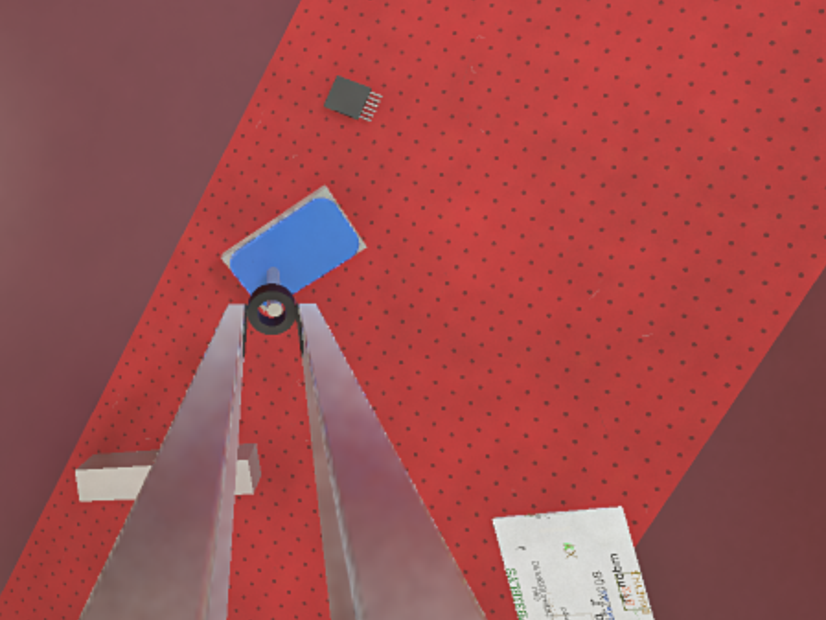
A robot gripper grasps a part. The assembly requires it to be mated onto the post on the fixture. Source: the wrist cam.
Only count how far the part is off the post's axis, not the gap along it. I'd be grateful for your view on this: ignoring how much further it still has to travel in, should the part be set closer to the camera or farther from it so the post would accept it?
farther

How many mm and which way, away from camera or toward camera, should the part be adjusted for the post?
10.1 mm away from the camera.

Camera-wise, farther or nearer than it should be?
Nearer
